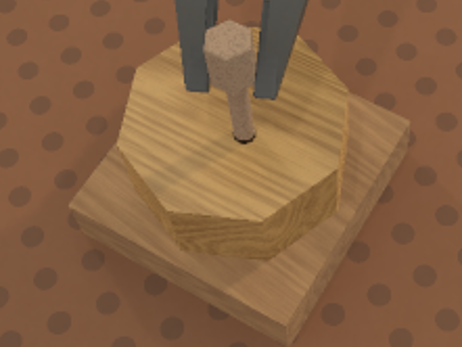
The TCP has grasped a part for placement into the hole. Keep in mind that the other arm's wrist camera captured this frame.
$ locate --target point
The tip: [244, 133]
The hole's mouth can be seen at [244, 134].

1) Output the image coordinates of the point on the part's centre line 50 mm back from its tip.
[227, 38]

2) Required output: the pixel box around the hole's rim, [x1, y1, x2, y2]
[234, 124, 255, 143]

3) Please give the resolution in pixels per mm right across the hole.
2.9

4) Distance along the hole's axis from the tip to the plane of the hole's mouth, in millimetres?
0.4 mm

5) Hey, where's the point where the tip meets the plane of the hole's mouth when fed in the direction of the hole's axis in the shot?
[244, 134]

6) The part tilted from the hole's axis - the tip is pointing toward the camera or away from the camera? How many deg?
Toward, 6°

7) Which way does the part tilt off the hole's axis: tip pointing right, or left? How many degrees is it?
0°
